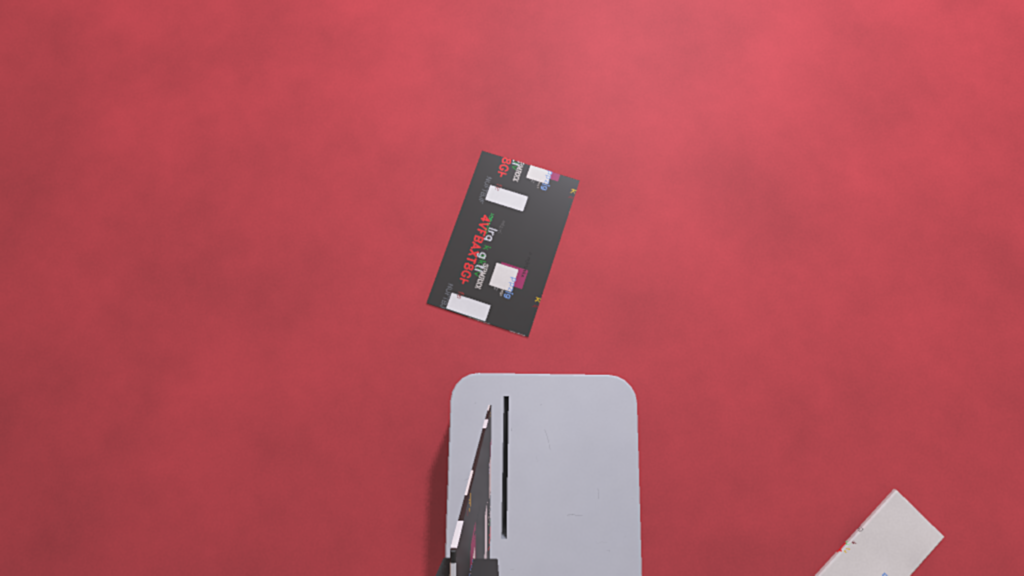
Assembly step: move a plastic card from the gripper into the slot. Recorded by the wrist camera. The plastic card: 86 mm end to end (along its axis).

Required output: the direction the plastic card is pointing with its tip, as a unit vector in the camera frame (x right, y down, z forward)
[0.02, -0.01, 1.00]
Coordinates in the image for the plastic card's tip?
(489, 491)
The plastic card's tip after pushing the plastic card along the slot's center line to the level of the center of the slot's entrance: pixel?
(496, 465)
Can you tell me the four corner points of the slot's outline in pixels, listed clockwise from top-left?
(503, 396), (508, 396), (506, 538), (501, 538)
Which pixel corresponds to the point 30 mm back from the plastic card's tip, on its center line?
(481, 540)
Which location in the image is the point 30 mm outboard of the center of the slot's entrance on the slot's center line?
(502, 480)
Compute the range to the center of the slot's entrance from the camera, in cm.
21.9 cm
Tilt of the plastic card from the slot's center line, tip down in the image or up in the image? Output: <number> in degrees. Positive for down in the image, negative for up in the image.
-10.8
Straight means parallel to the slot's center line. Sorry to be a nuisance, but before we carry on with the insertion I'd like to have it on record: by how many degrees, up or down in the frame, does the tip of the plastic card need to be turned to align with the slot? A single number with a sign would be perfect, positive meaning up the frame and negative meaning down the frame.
-10.8°
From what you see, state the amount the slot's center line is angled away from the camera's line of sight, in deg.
9.2 degrees
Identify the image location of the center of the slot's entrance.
(505, 465)
